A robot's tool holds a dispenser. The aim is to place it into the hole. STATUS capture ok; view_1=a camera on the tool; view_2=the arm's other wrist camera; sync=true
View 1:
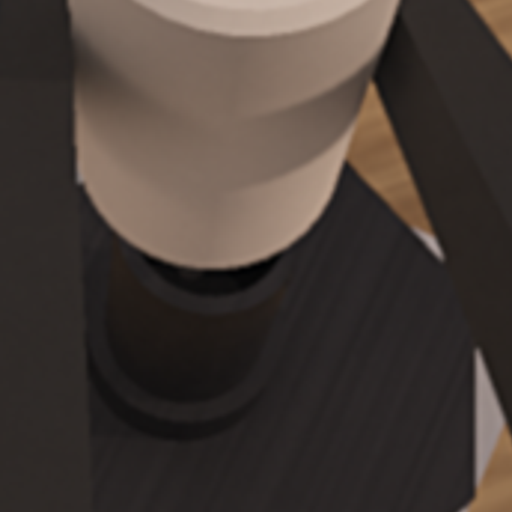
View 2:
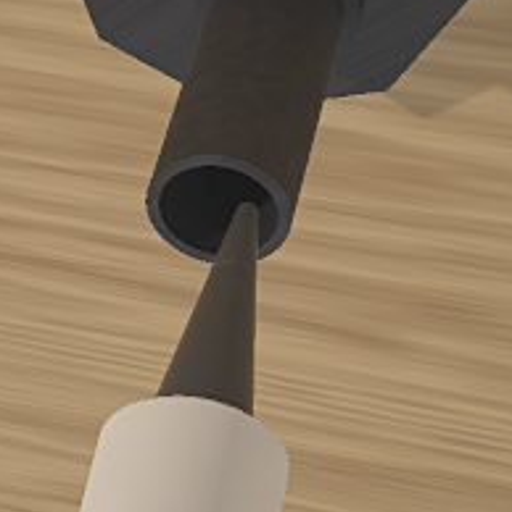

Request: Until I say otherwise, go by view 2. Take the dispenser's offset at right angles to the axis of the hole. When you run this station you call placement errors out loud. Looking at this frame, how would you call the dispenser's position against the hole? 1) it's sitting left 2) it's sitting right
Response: 2

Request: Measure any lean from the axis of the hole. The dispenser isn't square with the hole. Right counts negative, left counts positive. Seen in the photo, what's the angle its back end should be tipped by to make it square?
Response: 2°

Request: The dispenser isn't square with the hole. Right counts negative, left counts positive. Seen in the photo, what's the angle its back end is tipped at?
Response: -2°

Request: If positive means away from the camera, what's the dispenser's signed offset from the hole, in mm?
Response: -4.5 mm

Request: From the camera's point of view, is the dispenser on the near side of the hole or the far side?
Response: The near side.

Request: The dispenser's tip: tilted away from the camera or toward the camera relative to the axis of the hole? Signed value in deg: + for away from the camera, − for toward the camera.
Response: 1

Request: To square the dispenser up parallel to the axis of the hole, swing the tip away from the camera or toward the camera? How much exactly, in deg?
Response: Toward, 1°

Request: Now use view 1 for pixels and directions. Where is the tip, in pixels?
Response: [190, 265]

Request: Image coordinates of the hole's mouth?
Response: [210, 221]

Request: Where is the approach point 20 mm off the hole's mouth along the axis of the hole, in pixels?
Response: [229, 145]

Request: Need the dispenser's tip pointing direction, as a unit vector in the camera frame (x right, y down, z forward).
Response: [0.03, 0.40, 0.91]

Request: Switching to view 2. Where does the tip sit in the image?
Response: [247, 210]

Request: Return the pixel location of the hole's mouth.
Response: [217, 212]

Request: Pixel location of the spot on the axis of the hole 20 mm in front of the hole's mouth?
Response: [179, 342]

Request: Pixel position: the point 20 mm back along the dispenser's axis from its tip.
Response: [217, 344]

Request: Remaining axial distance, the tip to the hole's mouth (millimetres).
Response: 2.8 mm

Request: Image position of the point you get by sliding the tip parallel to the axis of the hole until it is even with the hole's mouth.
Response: [252, 192]

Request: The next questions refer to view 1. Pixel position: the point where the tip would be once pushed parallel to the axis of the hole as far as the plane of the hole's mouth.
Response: [188, 274]

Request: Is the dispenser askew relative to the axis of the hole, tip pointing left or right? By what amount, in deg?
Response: Right, 1°
